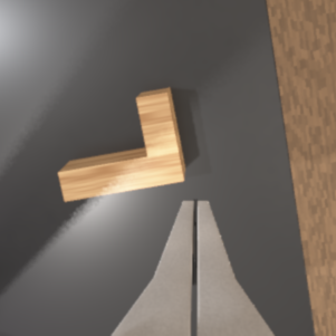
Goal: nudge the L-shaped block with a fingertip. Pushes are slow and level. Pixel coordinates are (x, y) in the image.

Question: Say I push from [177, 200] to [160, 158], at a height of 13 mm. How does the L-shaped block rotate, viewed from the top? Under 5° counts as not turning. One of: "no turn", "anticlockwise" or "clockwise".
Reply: anticlockwise

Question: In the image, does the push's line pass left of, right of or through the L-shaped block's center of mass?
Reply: Right of it

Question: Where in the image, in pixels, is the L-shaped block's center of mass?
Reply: [135, 154]

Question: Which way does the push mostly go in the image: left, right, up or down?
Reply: up
